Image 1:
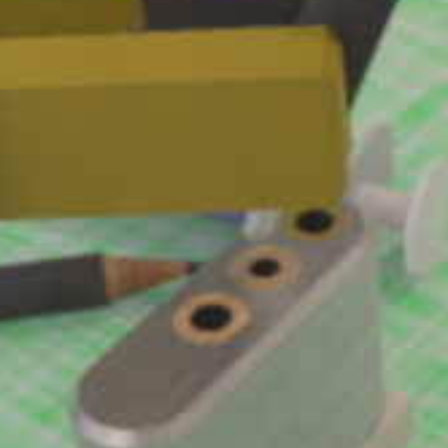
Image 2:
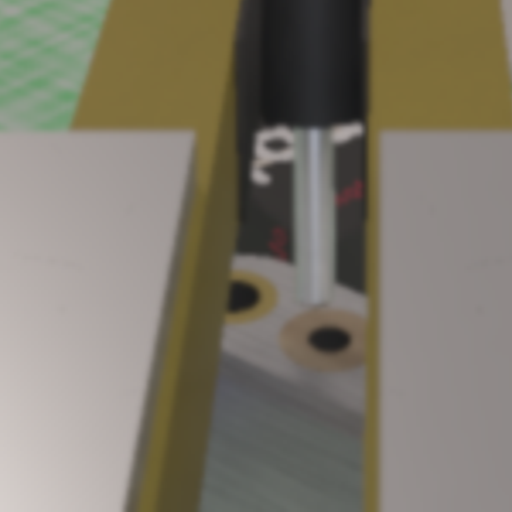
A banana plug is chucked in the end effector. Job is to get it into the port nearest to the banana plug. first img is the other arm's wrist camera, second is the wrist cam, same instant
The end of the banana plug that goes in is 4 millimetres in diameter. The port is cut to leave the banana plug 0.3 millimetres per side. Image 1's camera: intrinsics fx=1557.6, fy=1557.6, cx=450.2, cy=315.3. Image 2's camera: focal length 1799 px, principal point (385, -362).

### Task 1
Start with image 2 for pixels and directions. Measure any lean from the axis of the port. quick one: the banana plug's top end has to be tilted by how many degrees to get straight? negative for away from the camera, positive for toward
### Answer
+23°

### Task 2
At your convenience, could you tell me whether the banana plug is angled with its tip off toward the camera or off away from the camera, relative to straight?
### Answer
Toward

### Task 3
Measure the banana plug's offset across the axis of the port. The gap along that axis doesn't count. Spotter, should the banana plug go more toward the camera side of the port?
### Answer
No

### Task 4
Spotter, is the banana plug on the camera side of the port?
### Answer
Yes

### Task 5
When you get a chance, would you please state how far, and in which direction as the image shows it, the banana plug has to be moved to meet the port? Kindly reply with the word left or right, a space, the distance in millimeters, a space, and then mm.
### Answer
right 2 mm

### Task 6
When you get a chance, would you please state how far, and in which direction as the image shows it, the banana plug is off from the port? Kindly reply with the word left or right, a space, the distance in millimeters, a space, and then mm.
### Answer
left 2 mm

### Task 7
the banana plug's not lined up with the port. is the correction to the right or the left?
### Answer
to the right

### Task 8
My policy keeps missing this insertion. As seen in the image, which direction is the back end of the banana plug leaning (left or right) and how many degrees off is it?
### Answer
Left, 3 degrees

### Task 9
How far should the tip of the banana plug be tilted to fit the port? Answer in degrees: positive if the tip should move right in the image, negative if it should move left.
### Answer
-3°

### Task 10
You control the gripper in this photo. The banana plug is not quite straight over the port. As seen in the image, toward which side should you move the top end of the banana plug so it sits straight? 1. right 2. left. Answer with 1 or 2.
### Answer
1
